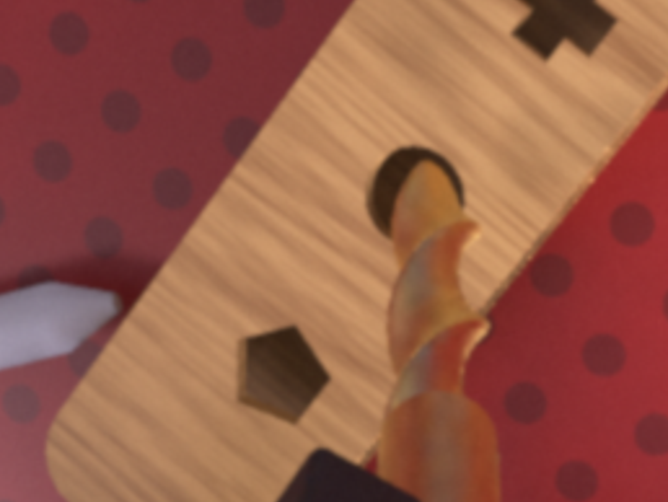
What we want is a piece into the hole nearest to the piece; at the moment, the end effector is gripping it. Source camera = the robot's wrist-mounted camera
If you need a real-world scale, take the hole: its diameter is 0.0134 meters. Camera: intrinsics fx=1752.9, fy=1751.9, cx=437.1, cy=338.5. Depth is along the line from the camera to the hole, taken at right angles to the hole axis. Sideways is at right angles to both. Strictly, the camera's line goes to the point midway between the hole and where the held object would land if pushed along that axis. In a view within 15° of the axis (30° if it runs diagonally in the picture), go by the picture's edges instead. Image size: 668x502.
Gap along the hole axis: 9.2 mm
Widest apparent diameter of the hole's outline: 104 px
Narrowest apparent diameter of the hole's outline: 99 px

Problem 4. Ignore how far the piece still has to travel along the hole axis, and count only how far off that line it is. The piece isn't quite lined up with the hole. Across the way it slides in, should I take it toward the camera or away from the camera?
away

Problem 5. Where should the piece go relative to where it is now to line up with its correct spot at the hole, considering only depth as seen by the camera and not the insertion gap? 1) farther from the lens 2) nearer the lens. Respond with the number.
1
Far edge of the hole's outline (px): [371, 221]

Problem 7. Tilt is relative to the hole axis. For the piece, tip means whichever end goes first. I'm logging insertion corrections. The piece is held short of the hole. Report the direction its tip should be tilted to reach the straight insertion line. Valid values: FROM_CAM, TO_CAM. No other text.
TO_CAM

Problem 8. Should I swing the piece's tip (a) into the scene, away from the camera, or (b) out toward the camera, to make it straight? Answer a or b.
b
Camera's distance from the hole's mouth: 22.8 cm
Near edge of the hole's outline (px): [458, 172]
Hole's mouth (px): [414, 197]

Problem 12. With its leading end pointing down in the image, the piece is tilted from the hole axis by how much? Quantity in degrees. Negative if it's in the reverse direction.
-17.7
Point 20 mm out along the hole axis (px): [374, 218]
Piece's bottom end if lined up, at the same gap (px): [397, 206]
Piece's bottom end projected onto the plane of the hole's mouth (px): [453, 190]
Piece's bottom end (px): [437, 199]
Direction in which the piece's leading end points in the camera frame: [0.00, -0.43, 0.90]
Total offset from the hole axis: 5.2 mm
